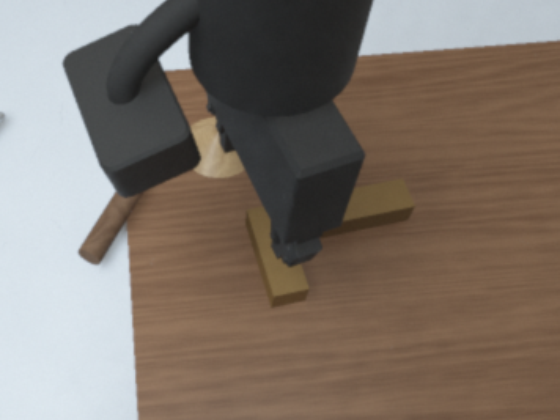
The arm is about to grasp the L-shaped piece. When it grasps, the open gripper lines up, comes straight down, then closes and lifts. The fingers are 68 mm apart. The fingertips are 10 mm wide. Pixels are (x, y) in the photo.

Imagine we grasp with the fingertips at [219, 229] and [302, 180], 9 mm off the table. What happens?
It slips out as the fingers close.
